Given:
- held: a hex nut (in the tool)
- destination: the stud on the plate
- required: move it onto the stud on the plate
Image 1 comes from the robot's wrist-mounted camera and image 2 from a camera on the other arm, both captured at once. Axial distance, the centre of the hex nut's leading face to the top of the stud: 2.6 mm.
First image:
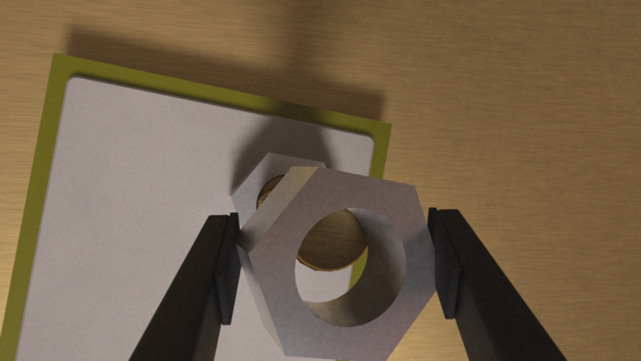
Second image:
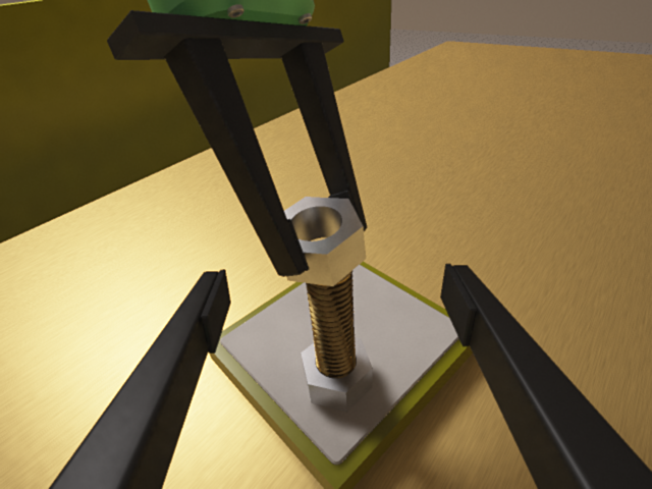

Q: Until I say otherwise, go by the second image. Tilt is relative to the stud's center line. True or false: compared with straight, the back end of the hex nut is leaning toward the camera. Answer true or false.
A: true

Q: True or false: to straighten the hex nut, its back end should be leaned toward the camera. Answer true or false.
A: false

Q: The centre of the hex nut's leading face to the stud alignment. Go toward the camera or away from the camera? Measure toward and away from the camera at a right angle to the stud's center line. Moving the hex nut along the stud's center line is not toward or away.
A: toward

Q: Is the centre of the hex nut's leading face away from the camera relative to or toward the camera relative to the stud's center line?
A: away

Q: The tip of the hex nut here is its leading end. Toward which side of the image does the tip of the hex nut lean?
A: Right

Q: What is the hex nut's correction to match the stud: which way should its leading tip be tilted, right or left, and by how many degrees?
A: Left, 5 degrees

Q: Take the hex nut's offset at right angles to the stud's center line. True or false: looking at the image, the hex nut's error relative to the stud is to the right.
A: False
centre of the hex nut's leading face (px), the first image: (321, 251)
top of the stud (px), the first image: (331, 226)
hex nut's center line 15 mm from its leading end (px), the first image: (348, 265)
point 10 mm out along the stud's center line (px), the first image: (343, 231)
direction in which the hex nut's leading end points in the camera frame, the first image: [-0.32, -0.03, 0.95]
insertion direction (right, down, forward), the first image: [-0.21, -0.02, 0.98]
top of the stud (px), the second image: (328, 267)
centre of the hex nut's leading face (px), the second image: (321, 254)
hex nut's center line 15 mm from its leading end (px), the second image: (316, 226)
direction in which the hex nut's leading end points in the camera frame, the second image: [0.14, 0.73, 0.67]
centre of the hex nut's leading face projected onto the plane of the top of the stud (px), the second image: (322, 259)
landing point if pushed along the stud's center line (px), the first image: (318, 250)

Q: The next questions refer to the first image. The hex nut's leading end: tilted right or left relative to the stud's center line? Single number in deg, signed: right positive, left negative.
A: -7
